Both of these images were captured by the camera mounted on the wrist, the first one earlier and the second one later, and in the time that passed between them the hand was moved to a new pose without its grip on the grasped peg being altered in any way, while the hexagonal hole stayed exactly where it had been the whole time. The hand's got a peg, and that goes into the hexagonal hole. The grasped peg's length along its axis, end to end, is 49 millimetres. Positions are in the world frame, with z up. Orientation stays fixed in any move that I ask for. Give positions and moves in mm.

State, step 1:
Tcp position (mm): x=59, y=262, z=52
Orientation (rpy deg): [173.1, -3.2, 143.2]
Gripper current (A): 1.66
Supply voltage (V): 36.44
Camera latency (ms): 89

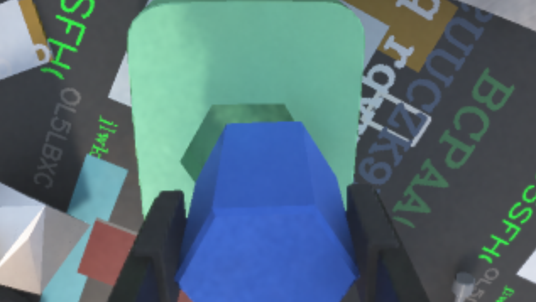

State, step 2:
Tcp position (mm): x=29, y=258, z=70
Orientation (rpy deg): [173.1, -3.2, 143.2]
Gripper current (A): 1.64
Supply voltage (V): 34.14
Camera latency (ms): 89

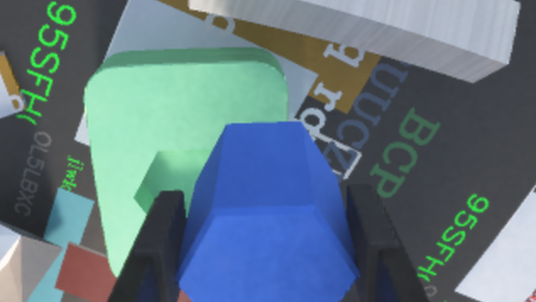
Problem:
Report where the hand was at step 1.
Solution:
x=59, y=262, z=52
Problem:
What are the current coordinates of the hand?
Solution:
x=29, y=258, z=70
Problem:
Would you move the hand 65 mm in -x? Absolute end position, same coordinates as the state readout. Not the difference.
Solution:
x=-36, y=258, z=70
